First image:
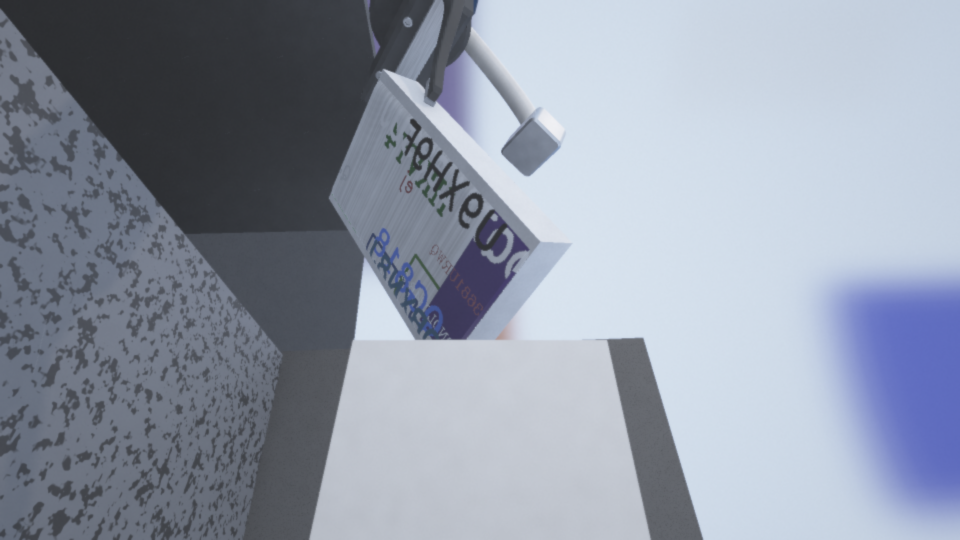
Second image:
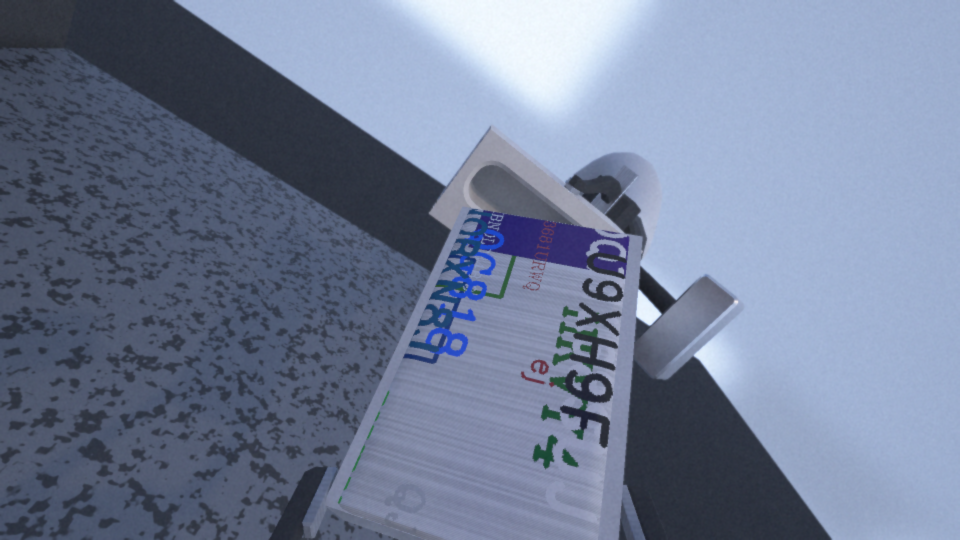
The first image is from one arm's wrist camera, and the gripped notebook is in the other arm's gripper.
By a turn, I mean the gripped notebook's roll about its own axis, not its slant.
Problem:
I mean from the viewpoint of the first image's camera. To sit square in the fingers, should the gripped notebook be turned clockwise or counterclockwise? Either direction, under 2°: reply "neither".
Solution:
Counterclockwise
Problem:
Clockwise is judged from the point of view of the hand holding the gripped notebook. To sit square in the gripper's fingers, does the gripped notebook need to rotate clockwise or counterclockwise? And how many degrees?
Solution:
Clockwise, 4°
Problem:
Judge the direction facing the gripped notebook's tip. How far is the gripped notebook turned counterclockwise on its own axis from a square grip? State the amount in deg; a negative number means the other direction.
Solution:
-4
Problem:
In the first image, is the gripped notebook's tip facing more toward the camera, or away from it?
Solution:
Toward
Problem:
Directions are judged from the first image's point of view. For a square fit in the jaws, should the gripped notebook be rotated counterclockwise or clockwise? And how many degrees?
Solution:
Counterclockwise, 4°
